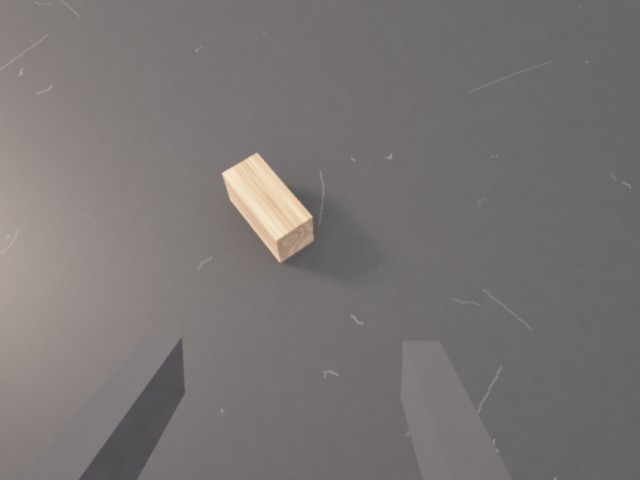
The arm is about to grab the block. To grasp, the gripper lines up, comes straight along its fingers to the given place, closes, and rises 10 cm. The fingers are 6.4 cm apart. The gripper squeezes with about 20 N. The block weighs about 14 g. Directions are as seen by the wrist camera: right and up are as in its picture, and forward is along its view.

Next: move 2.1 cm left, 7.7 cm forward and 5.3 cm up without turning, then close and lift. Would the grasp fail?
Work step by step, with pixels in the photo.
Open fingertips: [184, 202] and [326, 204]
Their height above the table: 3.3 cm
Way in: clear.
Between the pads: nothing. They close 0.4 cm short of it.
Answer: Yes.

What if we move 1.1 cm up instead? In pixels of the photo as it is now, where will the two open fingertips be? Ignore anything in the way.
[184, 326] and [401, 329]
